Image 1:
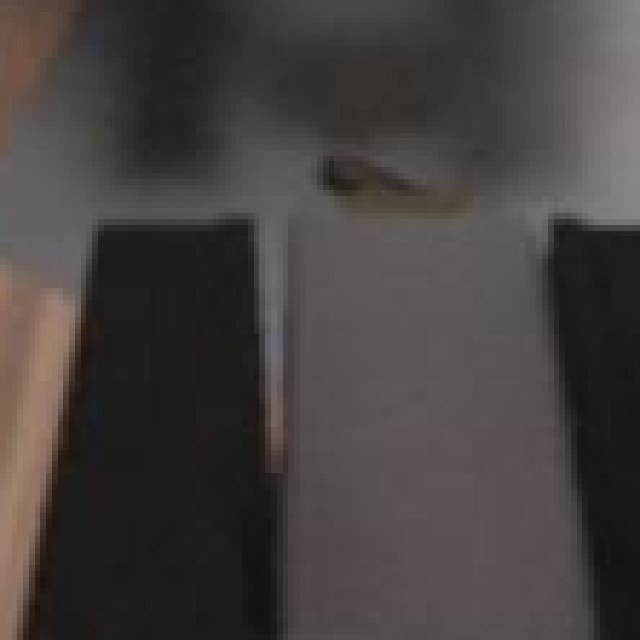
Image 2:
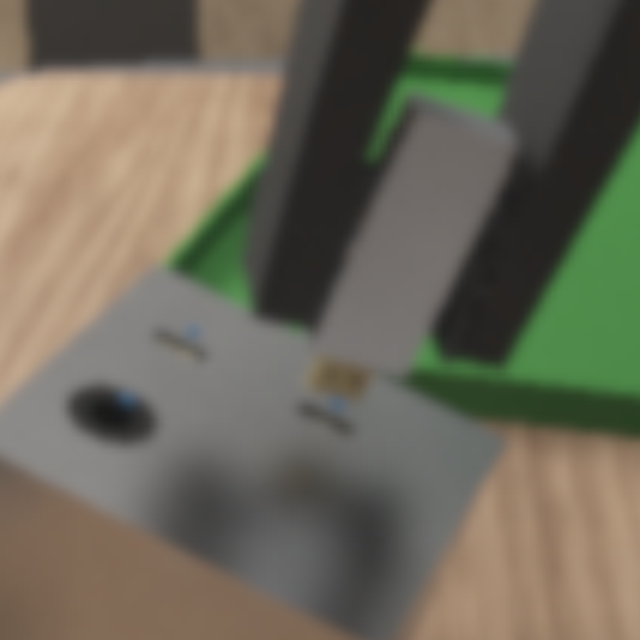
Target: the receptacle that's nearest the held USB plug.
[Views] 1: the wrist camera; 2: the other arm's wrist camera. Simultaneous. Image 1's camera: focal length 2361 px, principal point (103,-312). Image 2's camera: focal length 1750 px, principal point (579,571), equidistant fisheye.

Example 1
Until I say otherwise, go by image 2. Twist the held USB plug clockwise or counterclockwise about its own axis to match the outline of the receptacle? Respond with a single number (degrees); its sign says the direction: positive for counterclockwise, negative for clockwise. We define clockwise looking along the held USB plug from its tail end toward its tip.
-28
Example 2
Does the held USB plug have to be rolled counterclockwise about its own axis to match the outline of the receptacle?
no
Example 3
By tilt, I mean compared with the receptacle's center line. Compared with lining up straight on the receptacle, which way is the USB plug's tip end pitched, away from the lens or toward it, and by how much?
Toward the lens, 6°
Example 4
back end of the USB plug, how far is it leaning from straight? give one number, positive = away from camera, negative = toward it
+6°
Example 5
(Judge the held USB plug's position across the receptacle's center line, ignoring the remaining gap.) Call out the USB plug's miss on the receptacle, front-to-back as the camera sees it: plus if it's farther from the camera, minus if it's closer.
-2 mm
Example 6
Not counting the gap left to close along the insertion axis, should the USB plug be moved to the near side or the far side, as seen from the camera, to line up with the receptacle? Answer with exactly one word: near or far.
far
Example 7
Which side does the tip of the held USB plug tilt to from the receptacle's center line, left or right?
left
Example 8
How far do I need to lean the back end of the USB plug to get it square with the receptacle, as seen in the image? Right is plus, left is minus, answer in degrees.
-3°
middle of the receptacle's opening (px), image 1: (380,192)
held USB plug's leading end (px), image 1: (408,208)
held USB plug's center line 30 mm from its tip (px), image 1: (424,532)
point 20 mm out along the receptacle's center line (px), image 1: (415,356)
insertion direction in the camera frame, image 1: [0.02, -0.26, 0.97]
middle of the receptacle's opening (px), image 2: (325,419)
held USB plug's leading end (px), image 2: (332,392)
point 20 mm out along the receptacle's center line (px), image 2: (372,301)
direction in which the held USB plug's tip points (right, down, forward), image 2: [-0.44, 0.76, 0.48]
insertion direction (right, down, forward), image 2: [-0.39, 0.72, 0.57]
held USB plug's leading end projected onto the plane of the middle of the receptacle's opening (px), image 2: (319,426)
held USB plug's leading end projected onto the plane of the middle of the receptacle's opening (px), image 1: (398,165)
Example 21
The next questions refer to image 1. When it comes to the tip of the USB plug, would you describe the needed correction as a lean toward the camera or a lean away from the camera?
Away
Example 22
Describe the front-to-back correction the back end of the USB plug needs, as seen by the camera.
Leaning toward the camera
